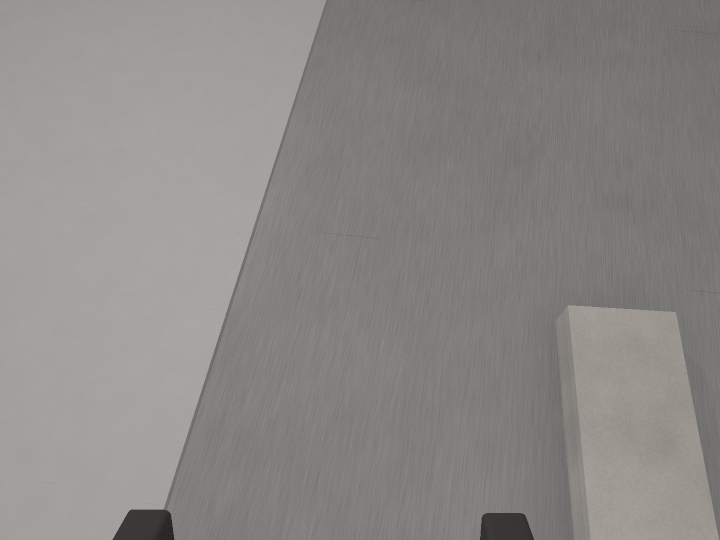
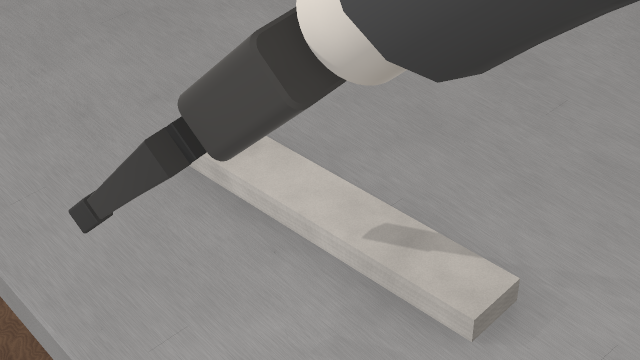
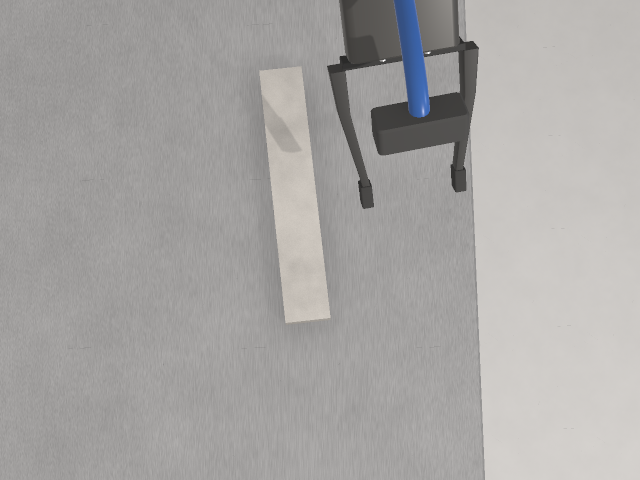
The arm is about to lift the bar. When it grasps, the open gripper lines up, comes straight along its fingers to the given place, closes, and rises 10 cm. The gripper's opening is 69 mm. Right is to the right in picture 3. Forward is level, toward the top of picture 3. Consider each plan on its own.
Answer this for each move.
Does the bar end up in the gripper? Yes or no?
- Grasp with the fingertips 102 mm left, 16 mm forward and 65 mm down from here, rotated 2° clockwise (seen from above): Yes
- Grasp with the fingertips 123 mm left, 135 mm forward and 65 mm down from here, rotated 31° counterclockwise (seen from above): No
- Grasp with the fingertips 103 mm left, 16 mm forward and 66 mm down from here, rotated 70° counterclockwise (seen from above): No
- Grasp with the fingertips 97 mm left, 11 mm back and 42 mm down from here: No
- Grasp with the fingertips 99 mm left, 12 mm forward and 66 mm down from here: Yes
